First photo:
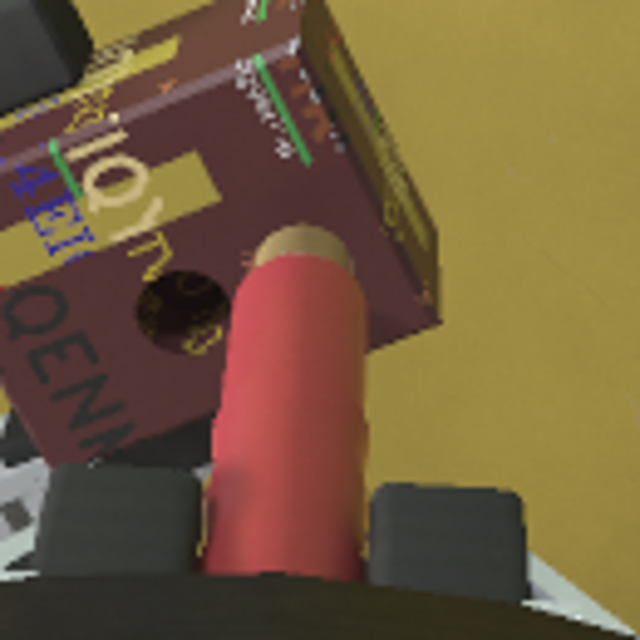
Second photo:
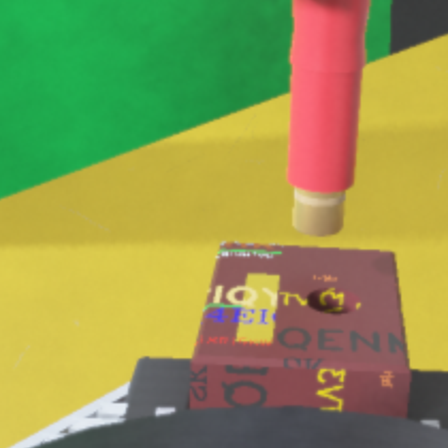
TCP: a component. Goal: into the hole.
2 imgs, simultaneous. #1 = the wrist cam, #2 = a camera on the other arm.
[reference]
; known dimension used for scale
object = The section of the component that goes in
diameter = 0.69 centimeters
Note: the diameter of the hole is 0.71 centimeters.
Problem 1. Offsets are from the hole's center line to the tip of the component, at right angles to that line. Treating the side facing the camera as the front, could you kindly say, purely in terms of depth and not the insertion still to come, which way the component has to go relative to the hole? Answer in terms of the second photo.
Toward the front
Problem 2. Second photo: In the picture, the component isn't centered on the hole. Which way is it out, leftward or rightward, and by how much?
Leftward, 2.6 mm
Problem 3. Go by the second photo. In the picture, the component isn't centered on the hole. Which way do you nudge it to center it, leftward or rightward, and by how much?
Rightward, 2.6 mm
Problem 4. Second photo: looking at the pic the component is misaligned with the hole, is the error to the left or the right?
to the left
